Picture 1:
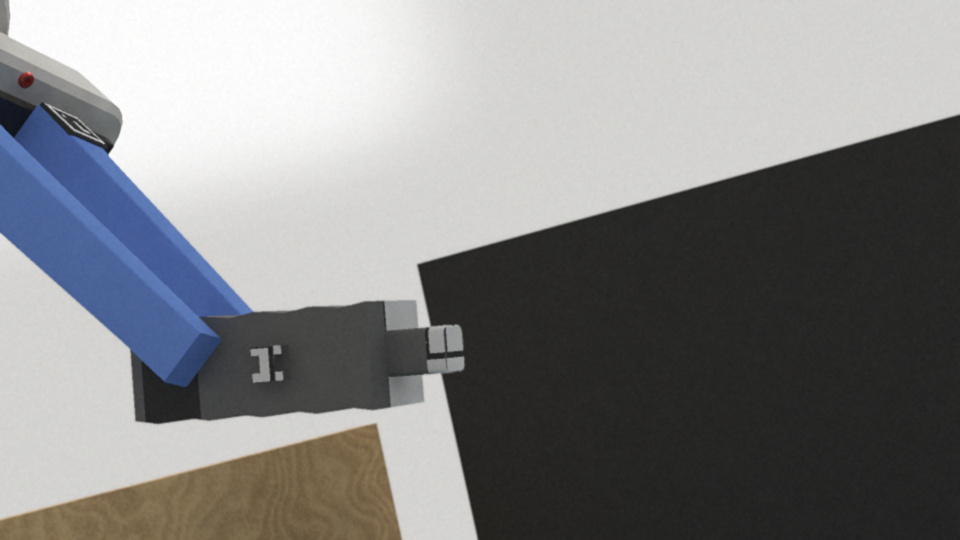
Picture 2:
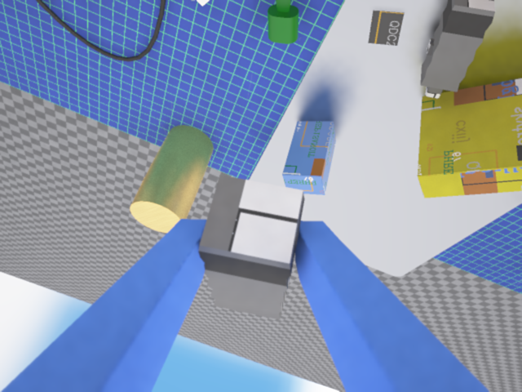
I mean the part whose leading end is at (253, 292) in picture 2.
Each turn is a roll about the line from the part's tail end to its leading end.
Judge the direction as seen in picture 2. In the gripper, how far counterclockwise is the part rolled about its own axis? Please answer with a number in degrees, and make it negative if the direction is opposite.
-11

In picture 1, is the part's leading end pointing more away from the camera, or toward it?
toward

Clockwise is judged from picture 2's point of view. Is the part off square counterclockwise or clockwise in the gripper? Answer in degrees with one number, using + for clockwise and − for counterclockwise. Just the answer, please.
11

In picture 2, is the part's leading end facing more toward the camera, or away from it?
away
